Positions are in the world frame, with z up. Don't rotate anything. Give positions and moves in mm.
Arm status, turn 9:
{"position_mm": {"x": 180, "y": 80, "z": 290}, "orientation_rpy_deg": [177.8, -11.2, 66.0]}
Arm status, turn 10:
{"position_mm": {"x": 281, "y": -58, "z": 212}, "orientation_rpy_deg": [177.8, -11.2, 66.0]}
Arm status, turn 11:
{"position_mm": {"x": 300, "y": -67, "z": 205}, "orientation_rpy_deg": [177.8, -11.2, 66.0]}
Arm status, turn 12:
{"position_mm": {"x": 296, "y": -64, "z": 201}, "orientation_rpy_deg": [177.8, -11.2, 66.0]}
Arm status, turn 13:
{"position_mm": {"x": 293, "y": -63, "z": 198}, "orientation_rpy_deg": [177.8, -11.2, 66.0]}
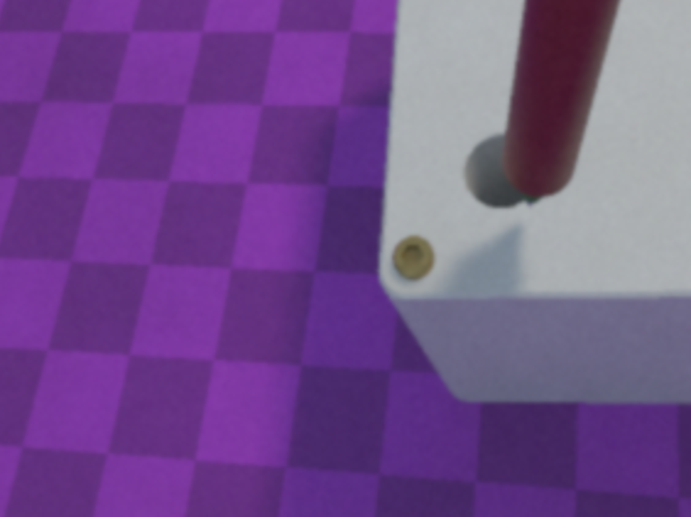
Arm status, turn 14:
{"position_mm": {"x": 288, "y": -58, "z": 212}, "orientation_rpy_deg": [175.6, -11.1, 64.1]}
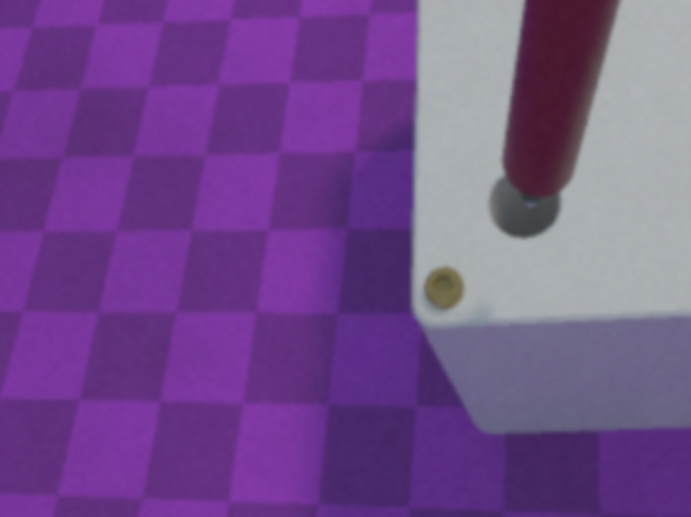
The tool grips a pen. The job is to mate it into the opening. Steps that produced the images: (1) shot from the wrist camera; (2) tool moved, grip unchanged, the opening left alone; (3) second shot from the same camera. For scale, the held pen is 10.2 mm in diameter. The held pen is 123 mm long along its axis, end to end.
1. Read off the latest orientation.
[175.6, -11.1, 64.1]
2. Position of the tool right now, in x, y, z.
{"x": 288, "y": -58, "z": 212}
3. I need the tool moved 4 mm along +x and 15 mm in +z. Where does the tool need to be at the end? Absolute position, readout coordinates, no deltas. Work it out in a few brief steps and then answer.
Now at {"x": 288, "y": -58, "z": 212}
Move by {"x": 4, "y": 0, "z": 15}
x: 288 + 4 = 292
y: -58 + 0 = -58
z: 212 + 15 = 227
=> {"x": 292, "y": -58, "z": 227}
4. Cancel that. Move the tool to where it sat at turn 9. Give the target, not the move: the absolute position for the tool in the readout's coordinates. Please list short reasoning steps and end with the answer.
Now at {"x": 288, "y": -58, "z": 212}
Move by {"x": -108, "y": 138, "z": 78}
x: 288 - 108 = 180
y: -58 + 138 = 80
z: 212 + 78 = 290
=> {"x": 180, "y": 80, "z": 290}
